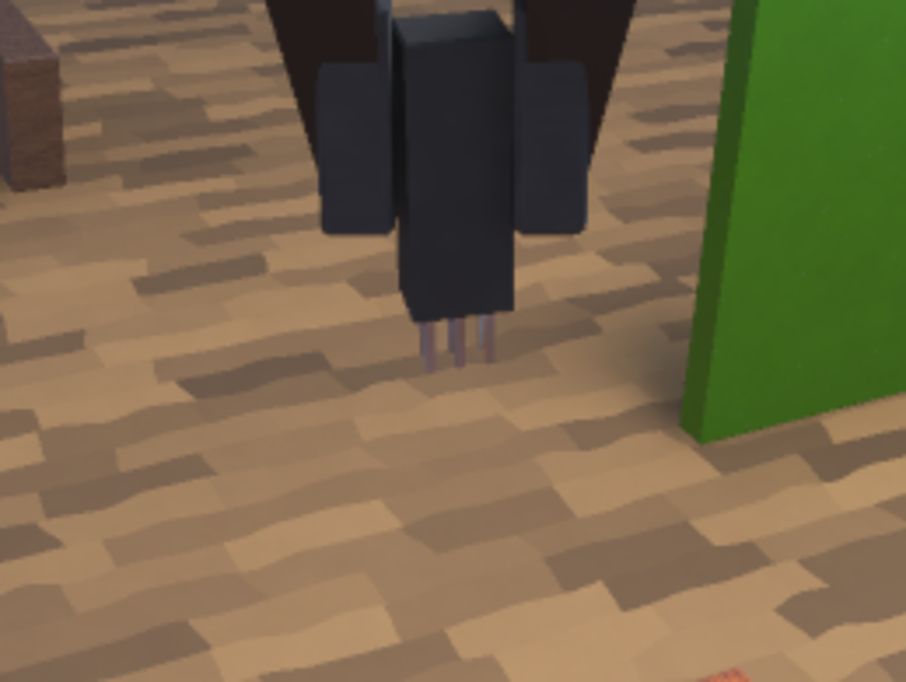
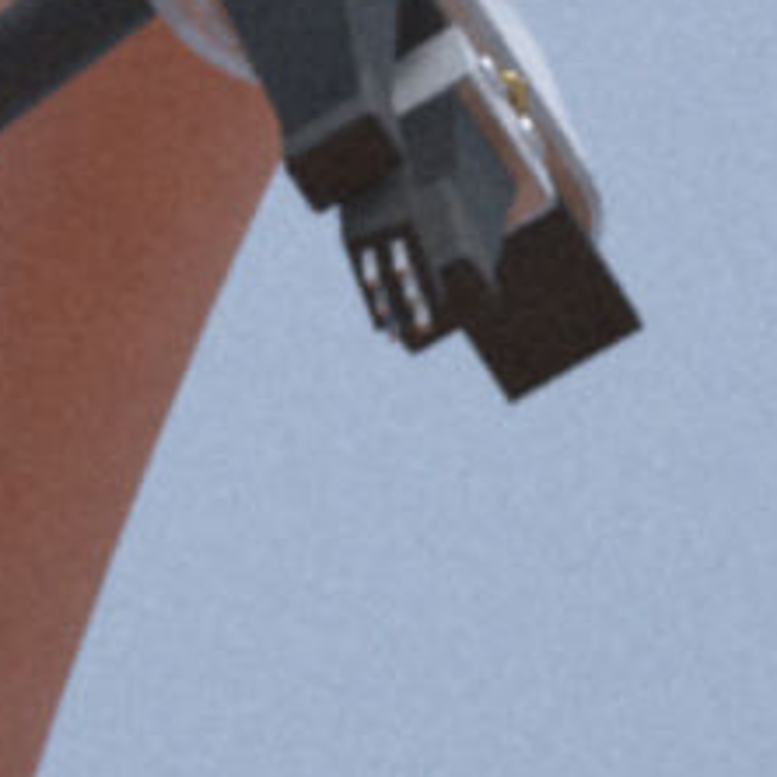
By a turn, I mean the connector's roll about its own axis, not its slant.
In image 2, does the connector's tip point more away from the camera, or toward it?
Toward
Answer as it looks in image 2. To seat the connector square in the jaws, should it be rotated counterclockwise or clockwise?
Counterclockwise
